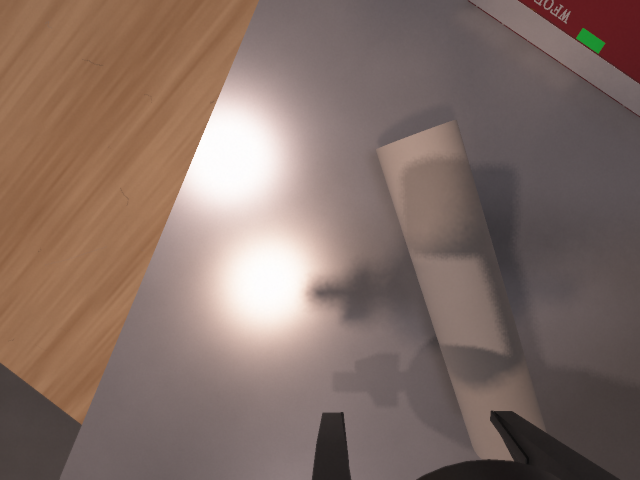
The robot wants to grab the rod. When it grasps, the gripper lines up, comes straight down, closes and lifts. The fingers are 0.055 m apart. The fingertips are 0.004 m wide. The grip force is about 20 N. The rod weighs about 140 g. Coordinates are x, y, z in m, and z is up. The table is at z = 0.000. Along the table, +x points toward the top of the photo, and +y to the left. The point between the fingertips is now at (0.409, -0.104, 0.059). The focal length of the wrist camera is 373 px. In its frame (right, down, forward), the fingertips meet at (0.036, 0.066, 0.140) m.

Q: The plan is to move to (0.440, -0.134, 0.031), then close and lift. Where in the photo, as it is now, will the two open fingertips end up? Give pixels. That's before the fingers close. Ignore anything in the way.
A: (409, 312) and (535, 311)

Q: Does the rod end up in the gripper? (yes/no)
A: no

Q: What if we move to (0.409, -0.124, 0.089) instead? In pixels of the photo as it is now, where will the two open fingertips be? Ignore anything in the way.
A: (418, 478) and (603, 477)

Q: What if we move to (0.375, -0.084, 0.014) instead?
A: (297, 421) and (405, 420)

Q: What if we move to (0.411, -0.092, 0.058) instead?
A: (311, 410) and (457, 409)

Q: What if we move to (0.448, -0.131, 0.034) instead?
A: (405, 295) and (534, 294)

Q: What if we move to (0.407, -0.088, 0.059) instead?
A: (301, 422) and (447, 421)
